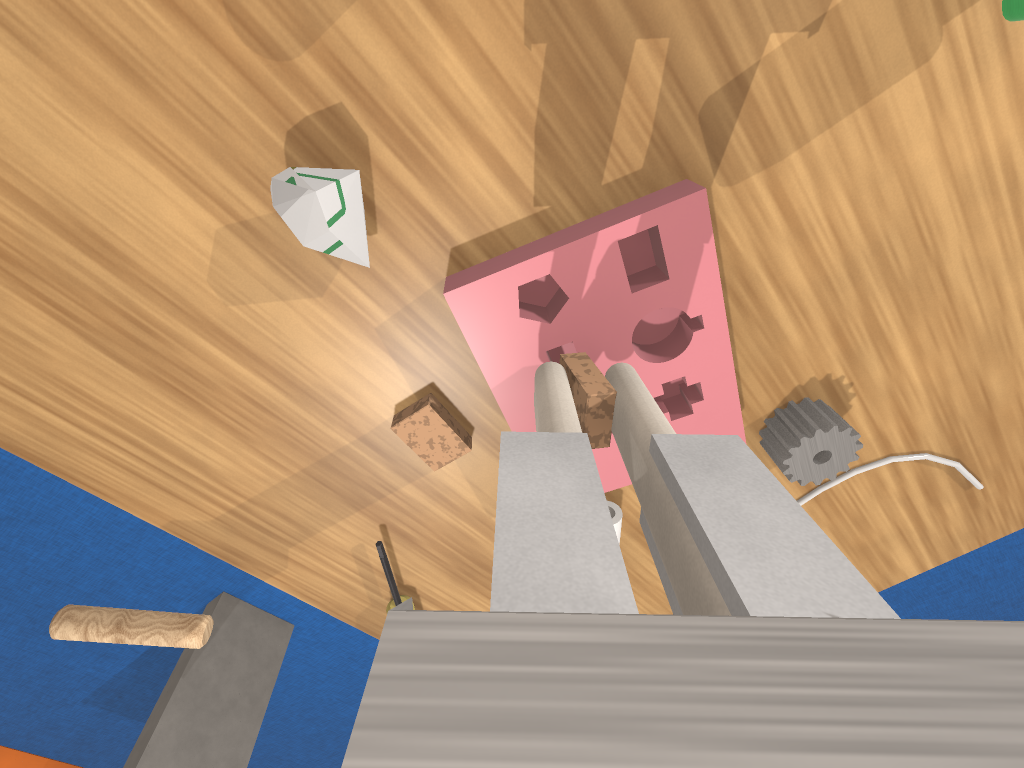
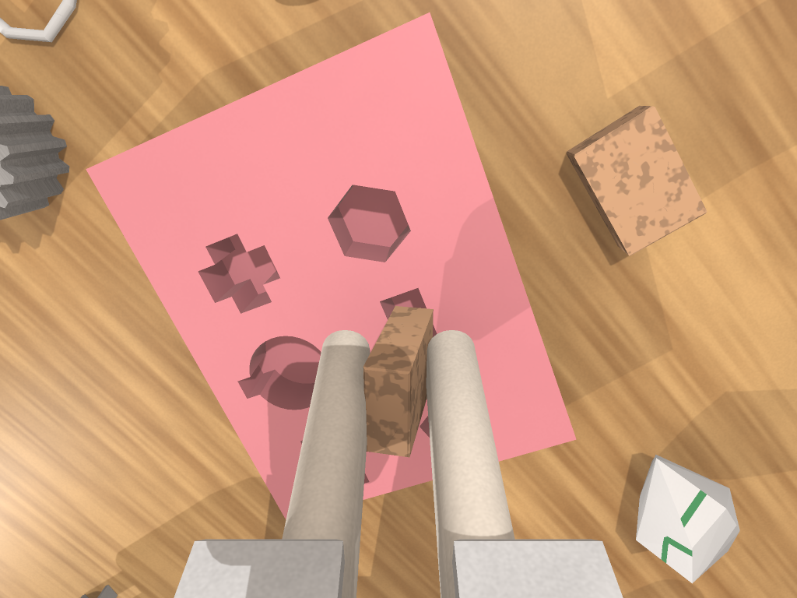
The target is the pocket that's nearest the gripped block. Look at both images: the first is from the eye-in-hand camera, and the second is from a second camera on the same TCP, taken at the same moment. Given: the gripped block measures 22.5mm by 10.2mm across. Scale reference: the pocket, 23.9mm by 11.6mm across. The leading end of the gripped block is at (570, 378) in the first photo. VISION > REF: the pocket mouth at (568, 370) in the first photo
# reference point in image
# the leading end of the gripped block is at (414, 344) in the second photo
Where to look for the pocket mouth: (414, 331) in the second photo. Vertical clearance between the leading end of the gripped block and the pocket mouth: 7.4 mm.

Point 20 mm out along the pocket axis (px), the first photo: (576, 396)
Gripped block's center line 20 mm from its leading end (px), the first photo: (587, 403)
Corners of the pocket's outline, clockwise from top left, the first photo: (545, 351), (572, 341), (589, 387), (563, 396)
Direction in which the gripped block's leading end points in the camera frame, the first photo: [-0.19, -0.48, 0.86]
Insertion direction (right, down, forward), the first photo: [-0.05, -0.54, 0.84]
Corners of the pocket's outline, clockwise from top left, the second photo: (379, 301), (418, 287), (448, 360), (410, 372)
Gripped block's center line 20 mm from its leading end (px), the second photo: (398, 383)
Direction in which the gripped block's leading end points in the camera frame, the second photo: [0.21, -0.39, 0.90]
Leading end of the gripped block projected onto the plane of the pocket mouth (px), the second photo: (415, 333)
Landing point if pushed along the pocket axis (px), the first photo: (567, 369)
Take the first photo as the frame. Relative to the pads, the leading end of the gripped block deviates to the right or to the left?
Left
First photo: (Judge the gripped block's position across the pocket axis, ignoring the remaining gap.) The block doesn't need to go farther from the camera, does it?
Yes, it does.
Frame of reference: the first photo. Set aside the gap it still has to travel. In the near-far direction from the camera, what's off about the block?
It's too near the camera.
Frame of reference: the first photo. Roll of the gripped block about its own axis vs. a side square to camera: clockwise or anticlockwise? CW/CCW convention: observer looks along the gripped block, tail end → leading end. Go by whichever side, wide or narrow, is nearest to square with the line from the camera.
Clockwise
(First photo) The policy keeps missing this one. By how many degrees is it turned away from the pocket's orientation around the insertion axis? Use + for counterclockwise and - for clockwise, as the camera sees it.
-22°
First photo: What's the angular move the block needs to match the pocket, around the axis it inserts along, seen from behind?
22 degrees counterclockwise
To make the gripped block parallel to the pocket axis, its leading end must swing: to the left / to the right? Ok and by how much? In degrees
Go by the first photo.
9° right
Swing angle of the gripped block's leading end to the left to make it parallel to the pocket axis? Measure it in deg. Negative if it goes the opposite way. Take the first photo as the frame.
-9
